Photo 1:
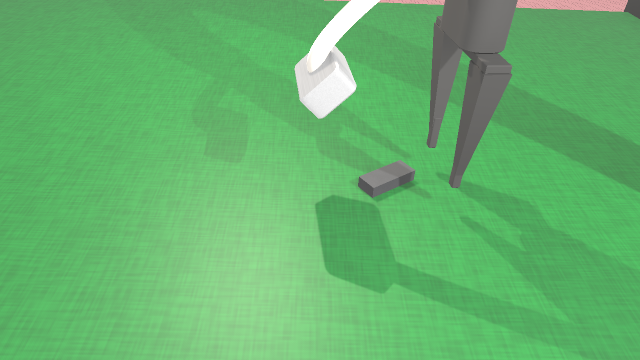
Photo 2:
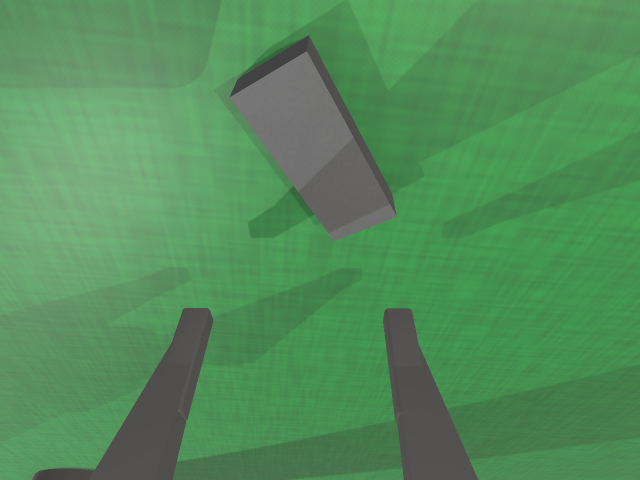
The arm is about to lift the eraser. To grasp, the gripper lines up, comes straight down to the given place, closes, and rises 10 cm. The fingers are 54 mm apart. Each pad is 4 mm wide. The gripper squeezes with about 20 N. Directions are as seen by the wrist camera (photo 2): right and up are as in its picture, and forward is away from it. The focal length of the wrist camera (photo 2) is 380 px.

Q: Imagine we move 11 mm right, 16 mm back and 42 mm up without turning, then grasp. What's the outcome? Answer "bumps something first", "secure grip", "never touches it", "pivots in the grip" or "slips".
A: secure grip

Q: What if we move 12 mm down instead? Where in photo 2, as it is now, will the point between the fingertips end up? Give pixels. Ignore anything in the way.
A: (298, 353)
